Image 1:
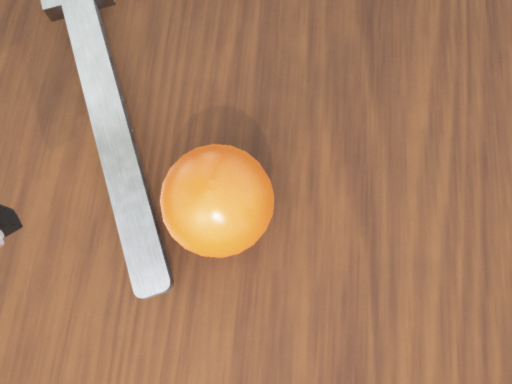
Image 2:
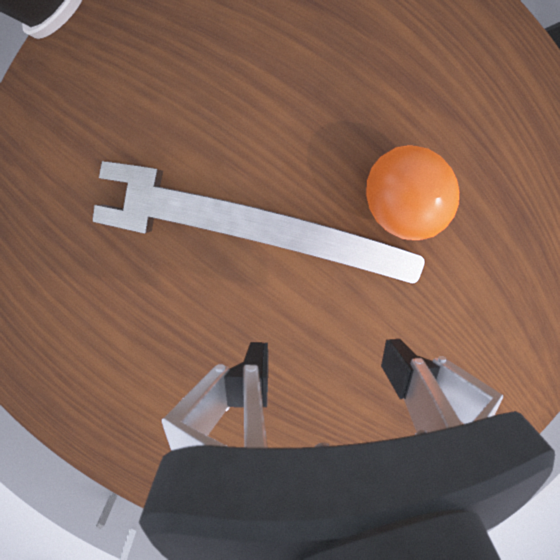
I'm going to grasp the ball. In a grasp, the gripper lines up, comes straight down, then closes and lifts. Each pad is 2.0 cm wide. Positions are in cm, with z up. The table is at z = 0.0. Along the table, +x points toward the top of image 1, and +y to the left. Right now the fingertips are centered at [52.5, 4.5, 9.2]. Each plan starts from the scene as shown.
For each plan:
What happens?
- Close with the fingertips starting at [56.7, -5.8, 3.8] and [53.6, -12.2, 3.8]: It slips out as the fingers close.
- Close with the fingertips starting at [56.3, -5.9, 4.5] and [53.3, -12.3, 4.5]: It slips out as the fingers close.
